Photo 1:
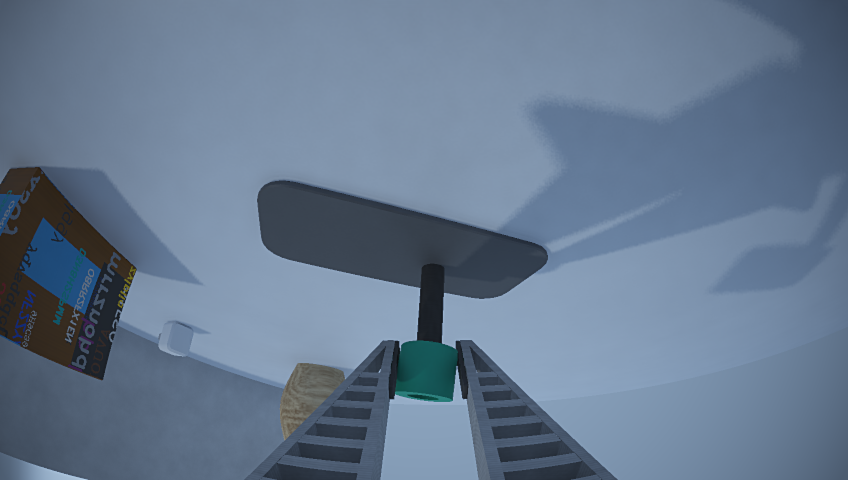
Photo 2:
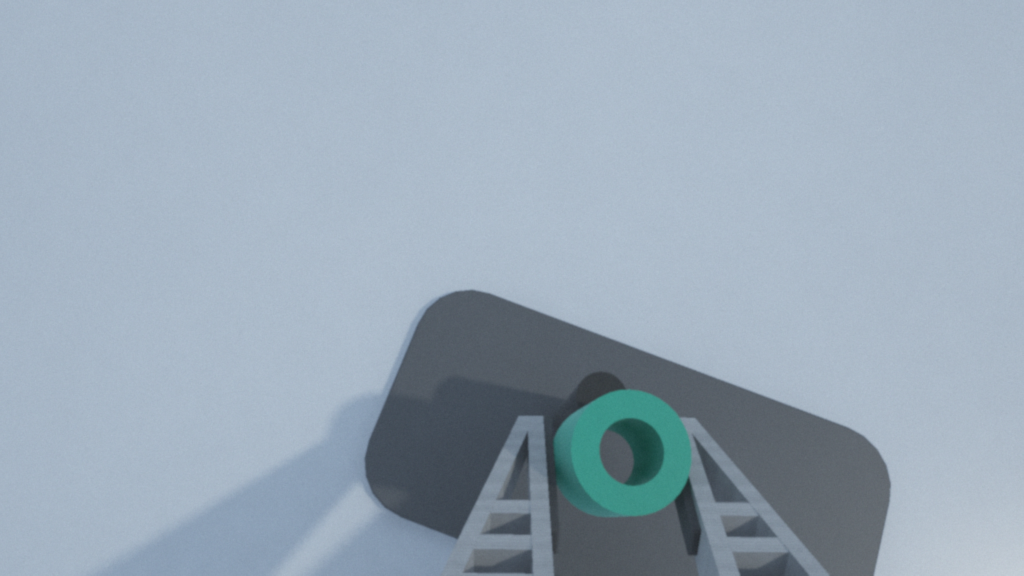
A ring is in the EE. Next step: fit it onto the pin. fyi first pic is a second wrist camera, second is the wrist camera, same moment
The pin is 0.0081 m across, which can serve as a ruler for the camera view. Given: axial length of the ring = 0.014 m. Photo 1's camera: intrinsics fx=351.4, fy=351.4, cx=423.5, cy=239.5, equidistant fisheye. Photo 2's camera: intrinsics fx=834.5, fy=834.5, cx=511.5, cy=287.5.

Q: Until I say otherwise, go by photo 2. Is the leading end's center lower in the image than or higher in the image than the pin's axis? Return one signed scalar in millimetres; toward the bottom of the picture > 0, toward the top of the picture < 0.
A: 10
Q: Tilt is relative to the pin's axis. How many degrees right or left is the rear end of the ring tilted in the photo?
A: 4° right.
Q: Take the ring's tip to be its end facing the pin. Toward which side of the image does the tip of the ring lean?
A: Left
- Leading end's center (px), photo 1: (429, 348)
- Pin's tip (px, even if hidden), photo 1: (428, 349)
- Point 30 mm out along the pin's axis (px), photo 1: (423, 443)
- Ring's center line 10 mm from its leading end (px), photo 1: (425, 382)
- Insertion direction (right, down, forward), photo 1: [0.06, -0.85, 0.52]
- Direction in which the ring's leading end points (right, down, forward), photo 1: [0.13, -0.83, 0.54]
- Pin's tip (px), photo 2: (601, 397)
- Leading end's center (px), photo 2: (604, 459)
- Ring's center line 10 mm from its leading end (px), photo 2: (623, 454)
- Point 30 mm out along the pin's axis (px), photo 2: (645, 355)
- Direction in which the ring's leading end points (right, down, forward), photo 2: [-0.15, 0.27, 0.95]
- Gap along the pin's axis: 2 mm
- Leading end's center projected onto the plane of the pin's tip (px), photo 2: (601, 461)
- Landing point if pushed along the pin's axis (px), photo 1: (430, 341)
